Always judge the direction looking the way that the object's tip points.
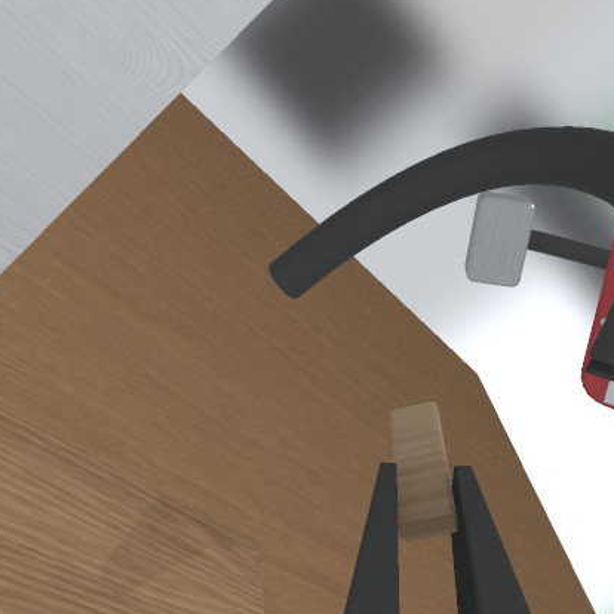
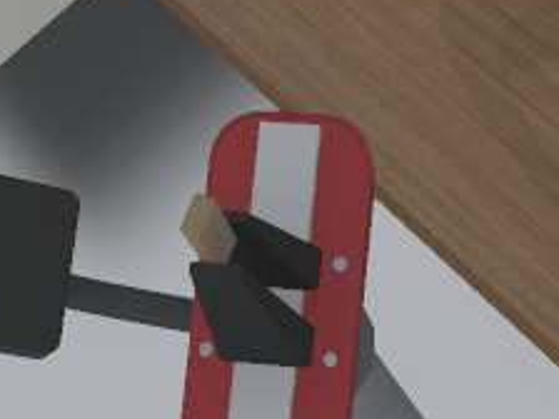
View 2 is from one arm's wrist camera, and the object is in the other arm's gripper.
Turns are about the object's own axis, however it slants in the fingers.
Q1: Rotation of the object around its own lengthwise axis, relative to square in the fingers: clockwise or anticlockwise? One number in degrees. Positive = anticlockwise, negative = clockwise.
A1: 16
